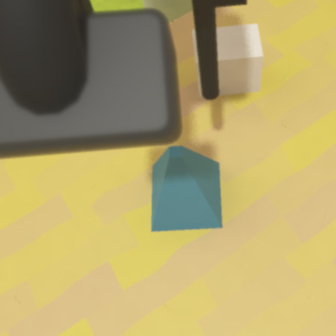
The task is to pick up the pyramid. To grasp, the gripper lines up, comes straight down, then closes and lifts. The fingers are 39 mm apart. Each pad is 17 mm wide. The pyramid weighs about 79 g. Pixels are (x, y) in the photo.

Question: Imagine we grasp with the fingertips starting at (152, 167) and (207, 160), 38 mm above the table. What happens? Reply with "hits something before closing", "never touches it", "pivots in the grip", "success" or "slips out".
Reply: success
